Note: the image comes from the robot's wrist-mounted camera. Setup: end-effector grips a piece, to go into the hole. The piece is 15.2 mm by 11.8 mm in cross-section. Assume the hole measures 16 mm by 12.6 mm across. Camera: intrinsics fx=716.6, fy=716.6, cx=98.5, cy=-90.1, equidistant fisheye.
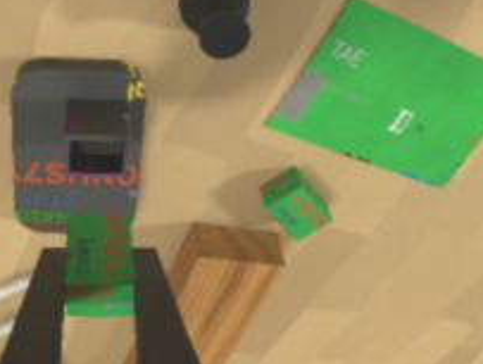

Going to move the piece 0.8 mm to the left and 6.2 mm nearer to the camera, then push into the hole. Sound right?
No. That move goes the wrong way. Roll the piece 2.1° clockwise, as seen from its rear end. Shift the piece 0.8 mm to the left and 6.2 mm further from the camera. Then push it straight in.

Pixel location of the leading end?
(98, 229)

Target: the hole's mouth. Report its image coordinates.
(96, 157)

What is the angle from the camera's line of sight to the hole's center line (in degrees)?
39.4

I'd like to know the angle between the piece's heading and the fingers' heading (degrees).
19.6

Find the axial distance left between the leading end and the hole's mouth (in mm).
36.4

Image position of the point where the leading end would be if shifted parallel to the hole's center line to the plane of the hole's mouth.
(98, 141)

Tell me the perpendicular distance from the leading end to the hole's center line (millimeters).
6.2
